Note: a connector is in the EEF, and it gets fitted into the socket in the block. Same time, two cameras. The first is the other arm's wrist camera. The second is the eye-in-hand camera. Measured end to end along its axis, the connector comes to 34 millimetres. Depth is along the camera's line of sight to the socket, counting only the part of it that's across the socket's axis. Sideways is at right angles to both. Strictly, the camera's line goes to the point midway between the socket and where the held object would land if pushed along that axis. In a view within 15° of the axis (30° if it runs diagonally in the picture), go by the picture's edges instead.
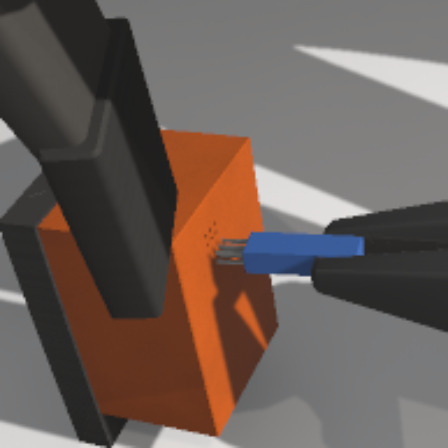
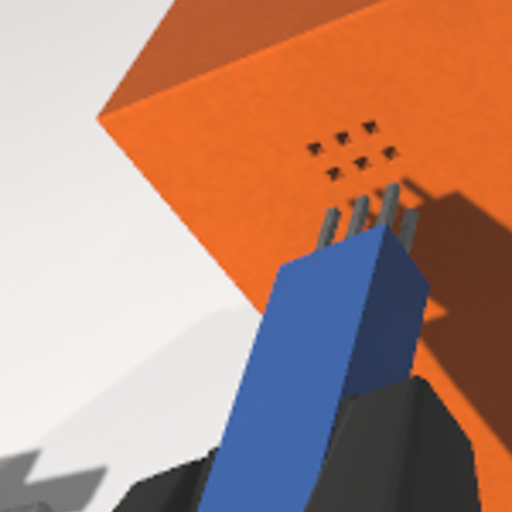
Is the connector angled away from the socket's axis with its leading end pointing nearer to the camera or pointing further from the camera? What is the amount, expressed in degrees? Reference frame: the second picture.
7 degrees further

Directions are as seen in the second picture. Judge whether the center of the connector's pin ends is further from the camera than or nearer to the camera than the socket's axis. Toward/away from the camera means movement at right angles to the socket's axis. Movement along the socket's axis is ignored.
Further

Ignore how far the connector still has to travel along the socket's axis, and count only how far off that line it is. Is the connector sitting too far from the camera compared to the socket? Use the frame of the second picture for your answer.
Yes

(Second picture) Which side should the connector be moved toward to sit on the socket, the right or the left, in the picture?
left

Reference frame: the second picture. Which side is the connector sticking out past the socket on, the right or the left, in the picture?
right

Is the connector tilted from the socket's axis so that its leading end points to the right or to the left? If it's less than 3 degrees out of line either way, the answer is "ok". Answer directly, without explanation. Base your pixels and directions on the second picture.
Left

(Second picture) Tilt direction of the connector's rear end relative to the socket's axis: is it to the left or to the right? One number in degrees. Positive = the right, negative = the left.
5

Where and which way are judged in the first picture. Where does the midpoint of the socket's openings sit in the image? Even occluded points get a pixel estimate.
(211, 234)

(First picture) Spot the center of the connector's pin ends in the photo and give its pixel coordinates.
(219, 250)

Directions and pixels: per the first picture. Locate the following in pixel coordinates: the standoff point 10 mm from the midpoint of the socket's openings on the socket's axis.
(249, 240)

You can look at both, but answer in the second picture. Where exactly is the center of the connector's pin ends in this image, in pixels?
(373, 211)

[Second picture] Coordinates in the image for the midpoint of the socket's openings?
(353, 152)

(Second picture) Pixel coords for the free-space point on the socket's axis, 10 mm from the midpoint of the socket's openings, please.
(309, 244)

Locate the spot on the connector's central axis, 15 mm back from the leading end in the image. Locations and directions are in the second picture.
(334, 348)

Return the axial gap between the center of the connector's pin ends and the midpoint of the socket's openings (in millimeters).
1.7

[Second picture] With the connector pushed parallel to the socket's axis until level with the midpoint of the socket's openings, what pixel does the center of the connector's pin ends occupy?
(379, 196)

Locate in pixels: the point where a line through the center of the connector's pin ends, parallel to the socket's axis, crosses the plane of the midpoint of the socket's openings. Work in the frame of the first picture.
(213, 250)

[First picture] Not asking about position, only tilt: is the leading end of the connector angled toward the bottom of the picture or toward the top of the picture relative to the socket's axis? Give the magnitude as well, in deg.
6 degrees down

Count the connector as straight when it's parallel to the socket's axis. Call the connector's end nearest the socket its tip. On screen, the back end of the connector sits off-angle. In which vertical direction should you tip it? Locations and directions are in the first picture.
Down
